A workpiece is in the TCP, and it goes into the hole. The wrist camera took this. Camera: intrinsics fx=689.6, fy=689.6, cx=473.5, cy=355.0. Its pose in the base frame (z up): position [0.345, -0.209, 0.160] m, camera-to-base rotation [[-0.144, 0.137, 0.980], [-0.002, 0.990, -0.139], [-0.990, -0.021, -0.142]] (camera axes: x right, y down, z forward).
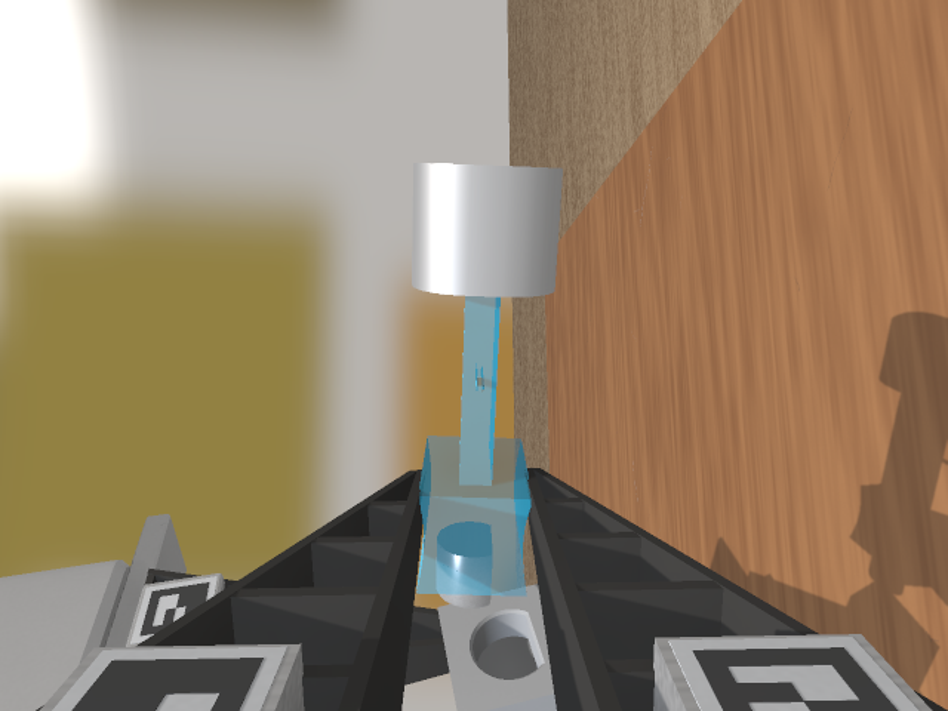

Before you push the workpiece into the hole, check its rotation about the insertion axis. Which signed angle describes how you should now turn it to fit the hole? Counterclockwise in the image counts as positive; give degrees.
+10°
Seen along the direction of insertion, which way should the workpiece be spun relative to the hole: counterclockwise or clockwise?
It should be spun counterclockwise.
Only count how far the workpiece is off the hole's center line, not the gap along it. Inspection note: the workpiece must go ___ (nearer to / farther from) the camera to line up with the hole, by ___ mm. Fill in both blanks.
Nearer to, 4.2 mm
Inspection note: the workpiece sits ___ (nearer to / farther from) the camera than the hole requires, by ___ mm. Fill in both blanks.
Farther from, 4.2 mm
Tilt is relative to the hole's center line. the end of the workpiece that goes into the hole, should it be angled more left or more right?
right
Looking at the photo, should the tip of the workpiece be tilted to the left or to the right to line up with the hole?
To the right.
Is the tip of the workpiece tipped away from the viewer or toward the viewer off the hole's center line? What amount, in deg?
14 degrees toward
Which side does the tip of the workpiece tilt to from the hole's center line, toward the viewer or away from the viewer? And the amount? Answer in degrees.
14 degrees toward
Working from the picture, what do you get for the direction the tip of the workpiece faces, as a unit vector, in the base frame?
[0.39, 0.92, -0.02]
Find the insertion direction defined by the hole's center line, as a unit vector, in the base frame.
[0.58, 0.79, -0.19]
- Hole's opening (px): [510, 642]
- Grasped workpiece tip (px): [470, 588]
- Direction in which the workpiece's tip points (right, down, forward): [-0.04, 0.97, 0.26]
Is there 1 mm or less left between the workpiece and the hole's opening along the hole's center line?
No
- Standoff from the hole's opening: 11.4 mm
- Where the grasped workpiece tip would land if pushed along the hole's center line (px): [476, 629]
